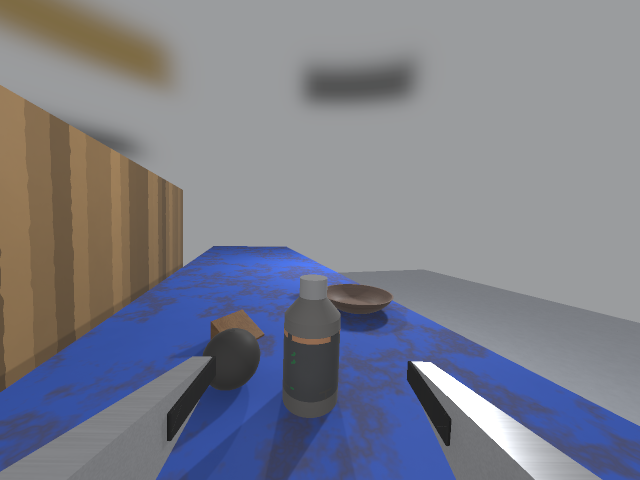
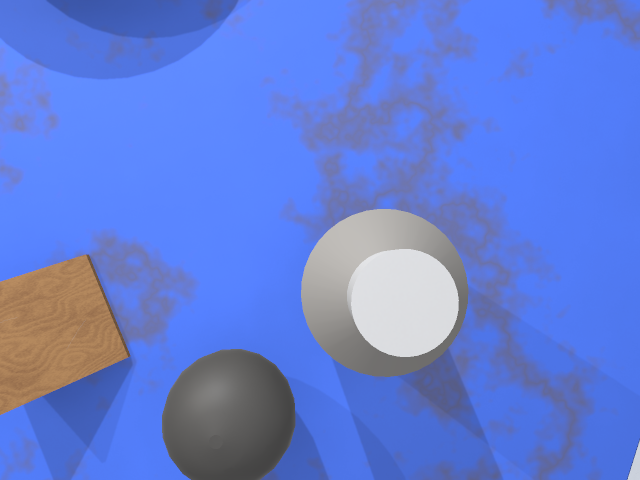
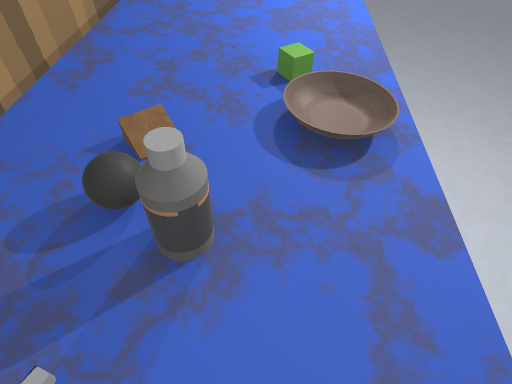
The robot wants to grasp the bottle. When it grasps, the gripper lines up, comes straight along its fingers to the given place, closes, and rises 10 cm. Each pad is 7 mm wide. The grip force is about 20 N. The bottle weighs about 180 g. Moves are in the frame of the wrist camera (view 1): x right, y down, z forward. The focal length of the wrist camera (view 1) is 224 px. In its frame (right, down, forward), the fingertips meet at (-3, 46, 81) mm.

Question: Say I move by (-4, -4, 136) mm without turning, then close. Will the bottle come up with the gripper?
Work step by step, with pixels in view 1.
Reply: Open fingertips: (277, 282) and (348, 284)
Their height above the table: 120 mm
Way in: clear.
The fingers overlap it by 4 mm from their tips.
They meet a corner or a slope.
That's too steep for friction to hold.
Answer: No

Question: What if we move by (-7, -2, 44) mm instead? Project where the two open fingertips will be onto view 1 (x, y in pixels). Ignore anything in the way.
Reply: (240, 317) and (364, 320)

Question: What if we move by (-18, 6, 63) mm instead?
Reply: (234, 319) and (341, 322)

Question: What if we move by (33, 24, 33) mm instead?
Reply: (312, 376) and (447, 379)
